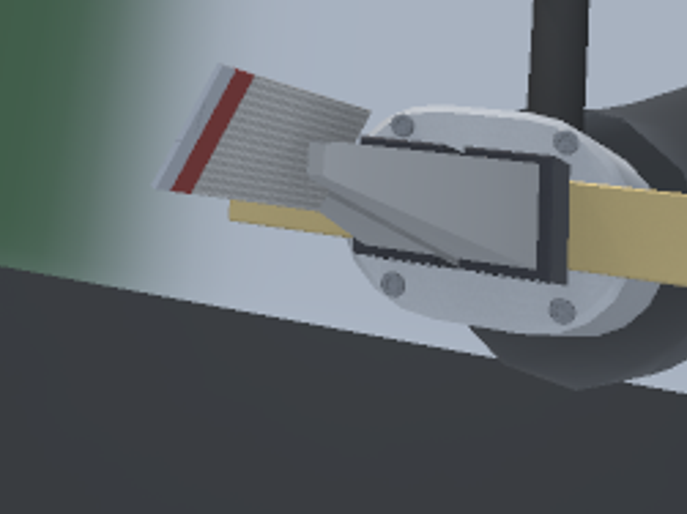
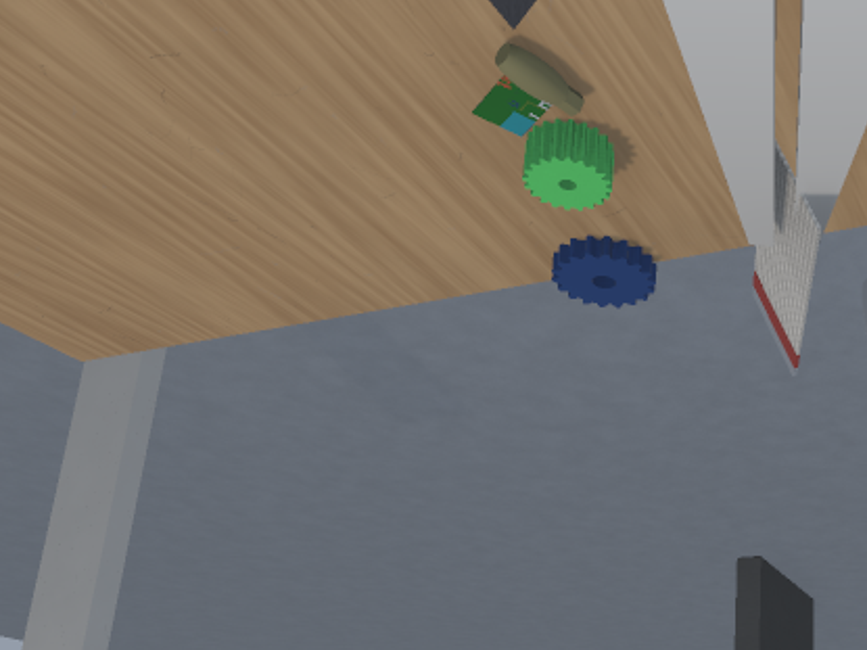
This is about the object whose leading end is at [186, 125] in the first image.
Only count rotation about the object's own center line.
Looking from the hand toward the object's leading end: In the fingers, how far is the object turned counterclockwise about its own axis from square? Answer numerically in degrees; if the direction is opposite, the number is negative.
26.1
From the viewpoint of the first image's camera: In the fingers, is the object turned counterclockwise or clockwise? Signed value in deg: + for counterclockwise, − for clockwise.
-26.1
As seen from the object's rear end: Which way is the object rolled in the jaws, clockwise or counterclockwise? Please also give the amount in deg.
counterclockwise, 26.1 degrees
